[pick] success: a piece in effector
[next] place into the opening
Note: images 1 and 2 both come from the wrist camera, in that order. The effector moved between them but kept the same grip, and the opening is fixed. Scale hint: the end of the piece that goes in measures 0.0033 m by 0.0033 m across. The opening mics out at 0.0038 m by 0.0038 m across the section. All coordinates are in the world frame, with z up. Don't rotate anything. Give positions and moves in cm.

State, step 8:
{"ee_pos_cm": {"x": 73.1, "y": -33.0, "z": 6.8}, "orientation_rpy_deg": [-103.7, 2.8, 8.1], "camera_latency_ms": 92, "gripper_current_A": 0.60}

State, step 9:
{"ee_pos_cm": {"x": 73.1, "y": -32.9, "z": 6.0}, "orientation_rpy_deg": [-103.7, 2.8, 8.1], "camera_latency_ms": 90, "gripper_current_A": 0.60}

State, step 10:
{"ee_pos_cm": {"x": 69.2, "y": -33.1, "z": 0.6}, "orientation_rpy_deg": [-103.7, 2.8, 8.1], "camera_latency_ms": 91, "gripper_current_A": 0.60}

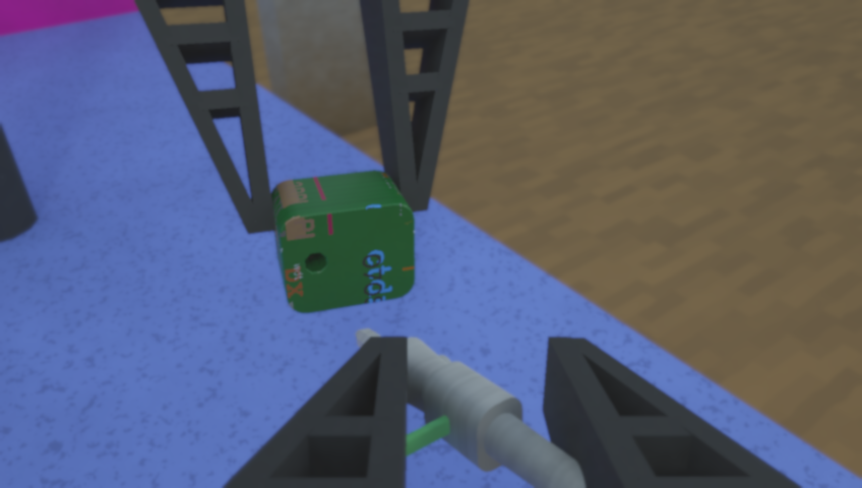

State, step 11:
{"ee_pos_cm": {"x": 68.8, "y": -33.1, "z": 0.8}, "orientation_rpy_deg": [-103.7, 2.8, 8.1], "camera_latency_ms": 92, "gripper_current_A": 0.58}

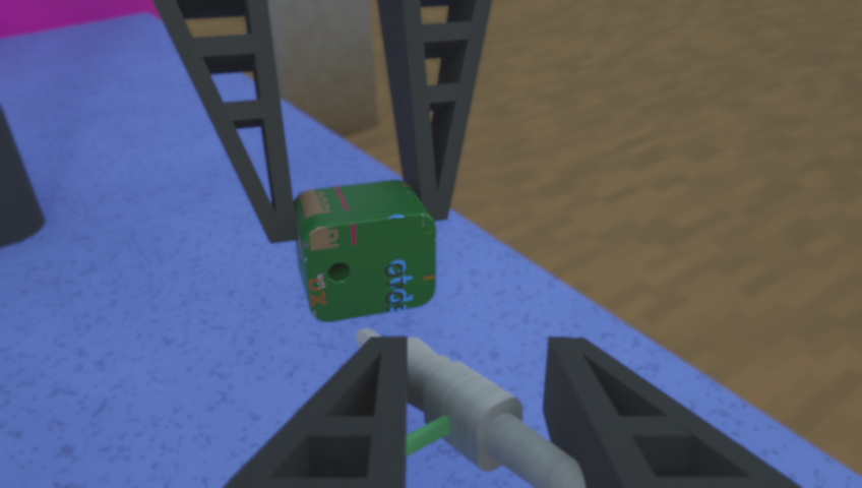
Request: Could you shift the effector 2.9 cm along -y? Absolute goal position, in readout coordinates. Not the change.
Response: {"x": 68.8, "y": -36.0, "z": 0.8}

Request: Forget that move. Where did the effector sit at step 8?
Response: {"x": 73.1, "y": -33.0, "z": 6.8}
